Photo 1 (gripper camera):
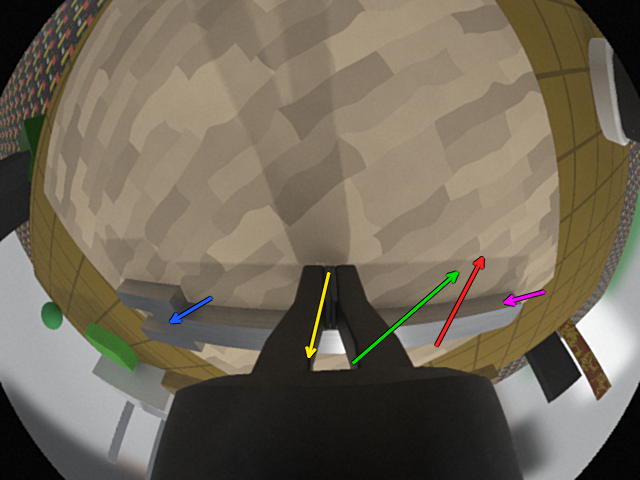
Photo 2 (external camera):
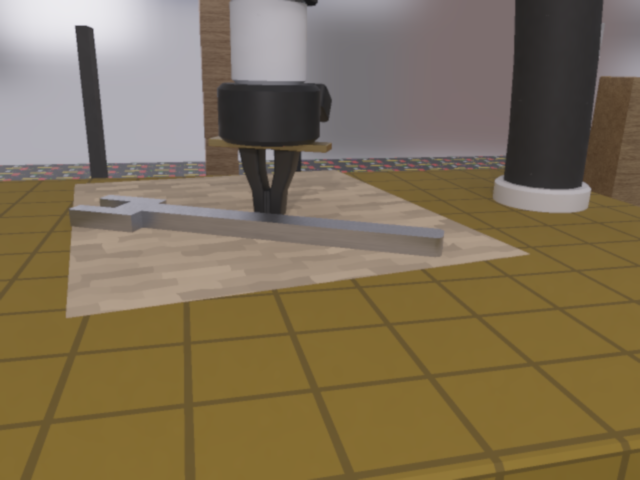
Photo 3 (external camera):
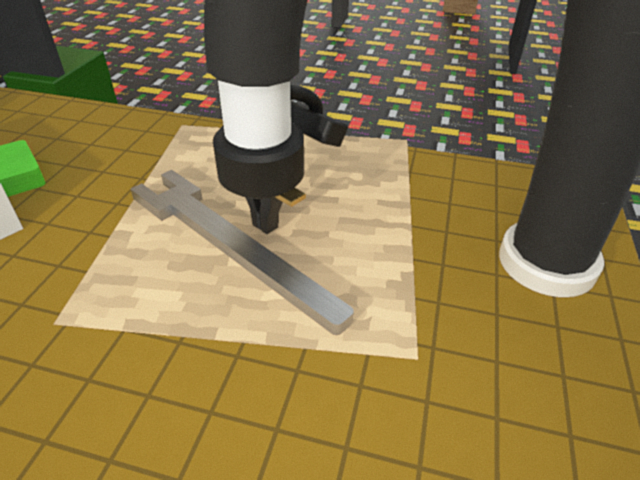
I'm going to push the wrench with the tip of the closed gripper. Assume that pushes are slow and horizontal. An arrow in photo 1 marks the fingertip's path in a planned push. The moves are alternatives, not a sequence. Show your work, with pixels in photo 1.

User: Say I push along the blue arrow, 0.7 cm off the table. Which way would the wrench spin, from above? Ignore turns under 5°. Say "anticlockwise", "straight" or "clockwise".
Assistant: Center of mass: (304, 332)
Path: (210, 298) to (171, 321)
Looking along the push, its line passes 4.9 cm right of the center of mass.
Pushing on the right turns it counterclockwise.
Answer: anticlockwise

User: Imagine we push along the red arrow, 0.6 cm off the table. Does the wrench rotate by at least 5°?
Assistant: Center of mass: (304, 332)
Path: (436, 345) to (482, 258)
Looking along the push, its line passes 9.5 cm right of the center of mass.
Pushing on the right turns it counterclockwise.
Answer: Yes
